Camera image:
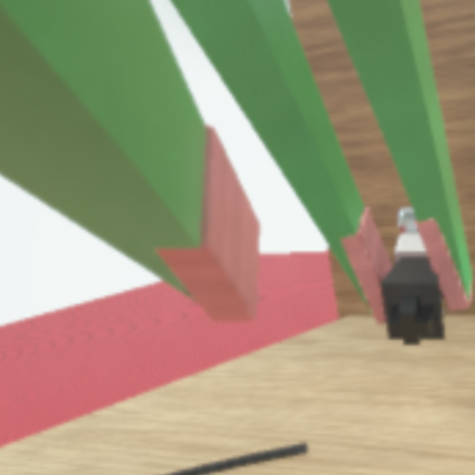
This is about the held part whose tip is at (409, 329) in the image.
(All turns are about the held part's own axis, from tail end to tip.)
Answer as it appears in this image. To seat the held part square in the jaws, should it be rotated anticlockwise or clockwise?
Anticlockwise
